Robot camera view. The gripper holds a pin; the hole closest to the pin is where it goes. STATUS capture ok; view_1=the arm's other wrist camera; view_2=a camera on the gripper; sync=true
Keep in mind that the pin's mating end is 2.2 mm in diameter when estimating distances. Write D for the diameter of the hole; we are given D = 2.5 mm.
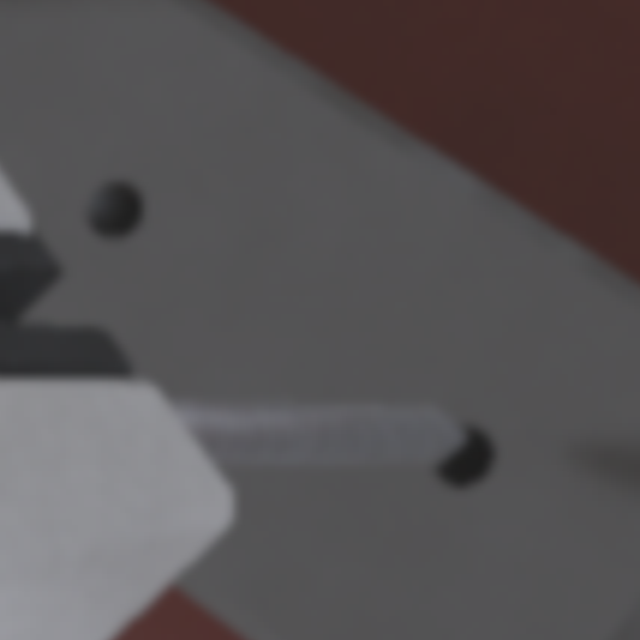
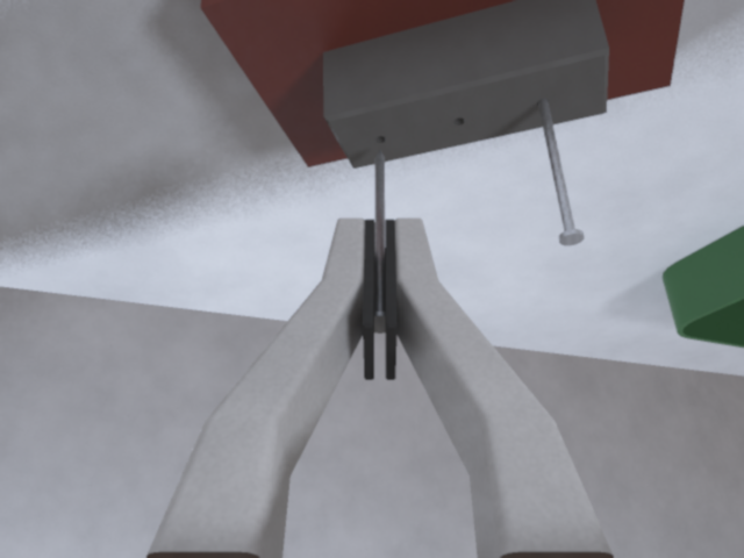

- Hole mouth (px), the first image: [463, 456]
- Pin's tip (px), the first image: [463, 437]
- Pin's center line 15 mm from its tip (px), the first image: [276, 434]
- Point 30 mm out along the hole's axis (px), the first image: [244, 222]
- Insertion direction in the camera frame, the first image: [0.38, 0.23, 0.90]
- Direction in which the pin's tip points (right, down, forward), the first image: [0.57, 0.00, 0.82]
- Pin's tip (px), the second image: [379, 150]
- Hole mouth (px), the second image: [380, 139]
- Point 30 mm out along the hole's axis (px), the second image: [387, 254]
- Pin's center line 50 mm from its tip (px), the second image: [379, 315]
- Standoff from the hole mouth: 2.5 mm
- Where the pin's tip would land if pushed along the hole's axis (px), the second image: [379, 141]
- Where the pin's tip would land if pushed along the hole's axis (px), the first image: [478, 452]

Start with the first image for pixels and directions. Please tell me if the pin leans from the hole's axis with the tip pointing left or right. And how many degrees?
Right, 13 degrees

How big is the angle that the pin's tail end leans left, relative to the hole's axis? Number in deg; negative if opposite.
+13

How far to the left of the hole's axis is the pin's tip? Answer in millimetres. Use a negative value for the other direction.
-0.6

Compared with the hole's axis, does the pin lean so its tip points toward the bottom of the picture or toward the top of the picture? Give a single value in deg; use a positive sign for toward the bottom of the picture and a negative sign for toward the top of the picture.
-12

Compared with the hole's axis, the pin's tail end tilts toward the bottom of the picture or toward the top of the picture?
Down

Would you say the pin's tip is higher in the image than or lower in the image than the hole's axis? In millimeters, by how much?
Higher, 0.1 mm

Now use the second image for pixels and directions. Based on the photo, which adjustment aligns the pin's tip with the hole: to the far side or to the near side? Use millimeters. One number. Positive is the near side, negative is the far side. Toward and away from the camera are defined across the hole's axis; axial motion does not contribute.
+0.5
